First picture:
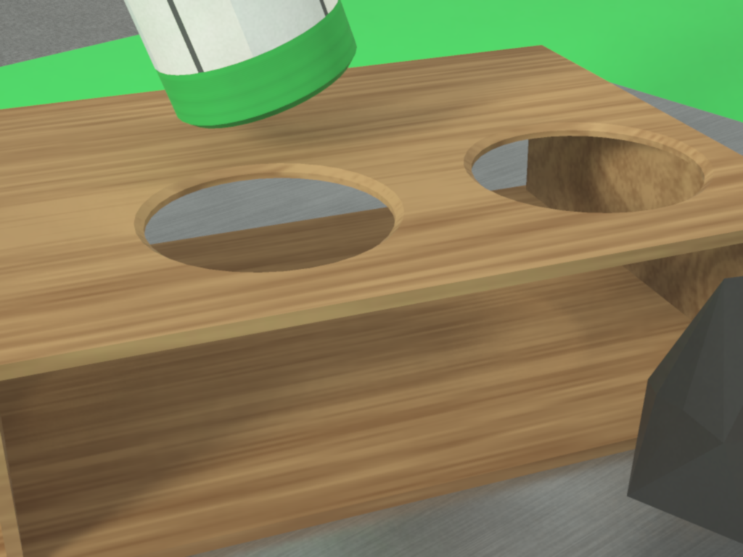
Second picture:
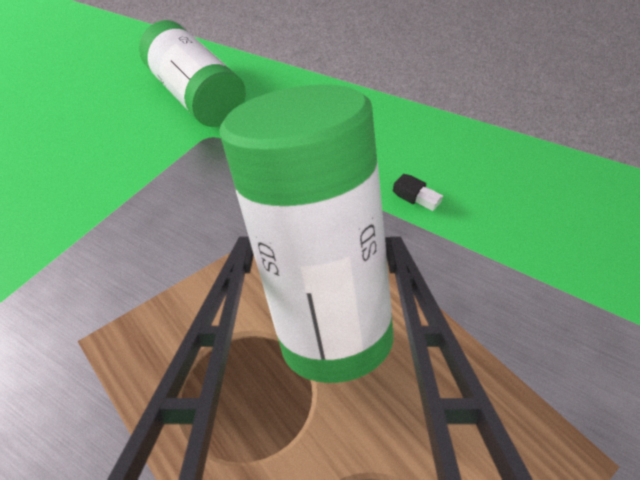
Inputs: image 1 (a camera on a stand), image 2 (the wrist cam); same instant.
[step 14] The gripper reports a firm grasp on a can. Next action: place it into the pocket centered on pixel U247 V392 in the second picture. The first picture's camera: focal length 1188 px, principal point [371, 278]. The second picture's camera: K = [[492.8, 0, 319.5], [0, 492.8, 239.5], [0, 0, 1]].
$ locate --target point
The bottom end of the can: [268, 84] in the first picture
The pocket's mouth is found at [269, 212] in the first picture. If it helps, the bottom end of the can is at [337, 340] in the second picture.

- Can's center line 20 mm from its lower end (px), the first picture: [238, 11]
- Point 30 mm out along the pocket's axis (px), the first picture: [262, 84]
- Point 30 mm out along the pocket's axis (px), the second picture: [239, 361]
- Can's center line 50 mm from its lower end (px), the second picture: [320, 247]
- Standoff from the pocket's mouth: 16.7 mm
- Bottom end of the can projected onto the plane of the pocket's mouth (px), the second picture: [335, 358]
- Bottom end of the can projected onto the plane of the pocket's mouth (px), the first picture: [271, 146]
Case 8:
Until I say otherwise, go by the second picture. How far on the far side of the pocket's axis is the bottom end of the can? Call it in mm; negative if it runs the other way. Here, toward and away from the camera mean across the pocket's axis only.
13.2
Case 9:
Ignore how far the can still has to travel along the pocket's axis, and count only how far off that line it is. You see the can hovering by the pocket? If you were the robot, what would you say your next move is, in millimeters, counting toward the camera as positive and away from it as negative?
+13.2 mm
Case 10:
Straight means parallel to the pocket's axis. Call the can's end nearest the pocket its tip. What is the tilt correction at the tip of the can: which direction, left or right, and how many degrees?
Left, 8.4°
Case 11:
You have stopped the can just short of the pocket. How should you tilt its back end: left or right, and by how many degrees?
Right, 8.4°
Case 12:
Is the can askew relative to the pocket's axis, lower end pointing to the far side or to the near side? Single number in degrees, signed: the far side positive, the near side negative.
-16.5
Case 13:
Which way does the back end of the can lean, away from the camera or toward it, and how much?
Away from the camera, 16.5 degrees.
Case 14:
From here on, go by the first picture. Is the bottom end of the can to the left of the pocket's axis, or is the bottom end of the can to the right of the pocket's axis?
Right
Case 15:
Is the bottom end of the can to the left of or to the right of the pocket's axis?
Right
